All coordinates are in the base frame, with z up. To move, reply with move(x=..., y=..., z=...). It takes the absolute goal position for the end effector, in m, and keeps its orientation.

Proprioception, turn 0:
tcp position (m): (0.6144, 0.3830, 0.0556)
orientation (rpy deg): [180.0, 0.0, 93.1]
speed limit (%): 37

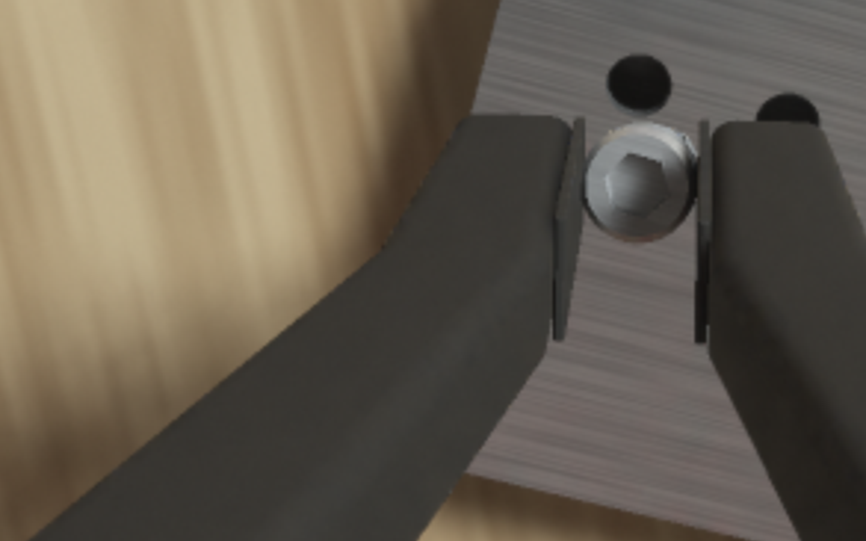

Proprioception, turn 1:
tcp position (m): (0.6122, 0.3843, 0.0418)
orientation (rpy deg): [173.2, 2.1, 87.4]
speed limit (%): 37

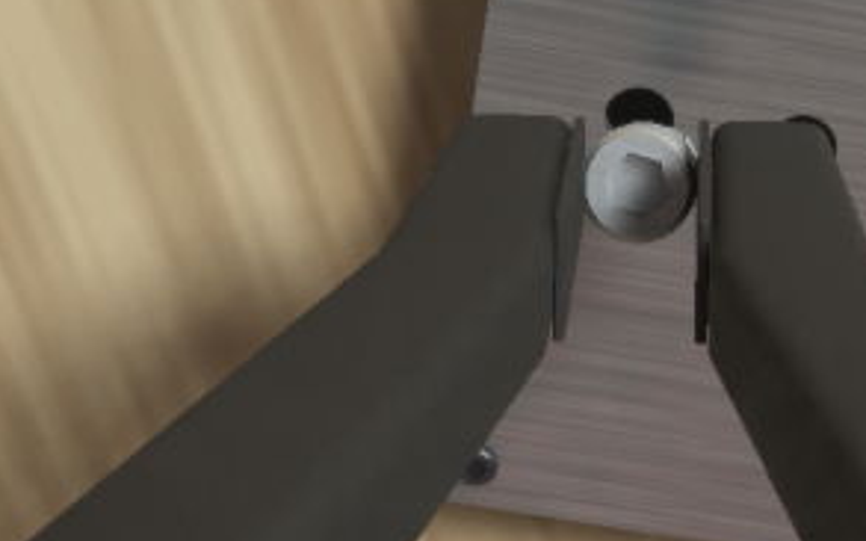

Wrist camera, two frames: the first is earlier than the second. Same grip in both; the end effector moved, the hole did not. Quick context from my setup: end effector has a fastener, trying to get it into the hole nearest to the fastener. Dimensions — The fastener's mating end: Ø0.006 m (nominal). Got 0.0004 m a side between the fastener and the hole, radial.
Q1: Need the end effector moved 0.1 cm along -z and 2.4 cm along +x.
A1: move(x=0.6362, y=0.3843, z=0.0408)
